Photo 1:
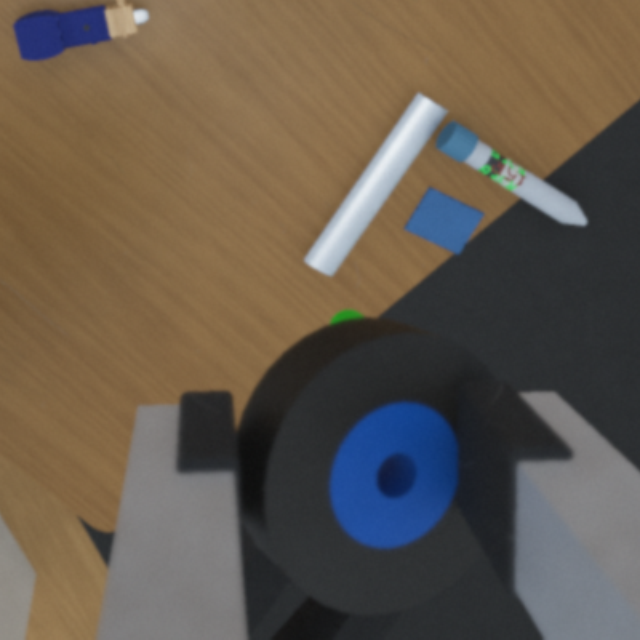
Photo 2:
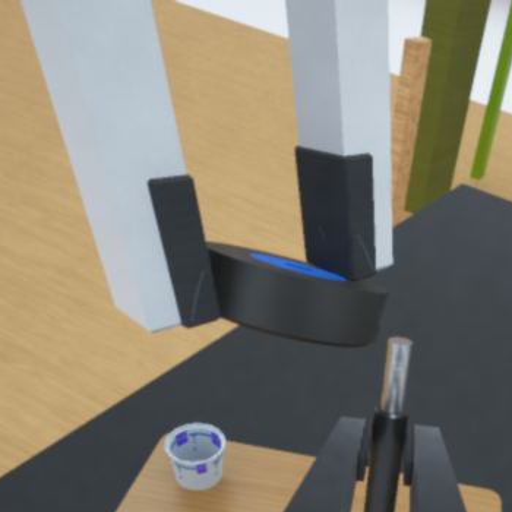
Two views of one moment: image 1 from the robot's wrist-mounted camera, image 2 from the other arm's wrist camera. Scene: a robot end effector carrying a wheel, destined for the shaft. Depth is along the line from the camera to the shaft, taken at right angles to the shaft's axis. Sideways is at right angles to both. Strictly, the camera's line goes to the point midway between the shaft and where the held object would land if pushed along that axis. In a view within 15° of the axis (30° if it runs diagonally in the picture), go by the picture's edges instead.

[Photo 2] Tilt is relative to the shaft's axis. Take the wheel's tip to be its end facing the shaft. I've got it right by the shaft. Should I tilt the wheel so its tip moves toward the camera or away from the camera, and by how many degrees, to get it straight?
Tip away from the camera, 7°
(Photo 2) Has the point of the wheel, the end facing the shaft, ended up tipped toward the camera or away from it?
Toward the camera
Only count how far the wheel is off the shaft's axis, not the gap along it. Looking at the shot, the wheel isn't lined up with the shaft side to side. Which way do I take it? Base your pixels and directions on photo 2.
Right
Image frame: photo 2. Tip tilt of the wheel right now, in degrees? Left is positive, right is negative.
+8°
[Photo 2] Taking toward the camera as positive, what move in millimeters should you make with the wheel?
-13 mm
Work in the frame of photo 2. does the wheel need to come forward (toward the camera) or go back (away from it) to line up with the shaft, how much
back, 13 mm
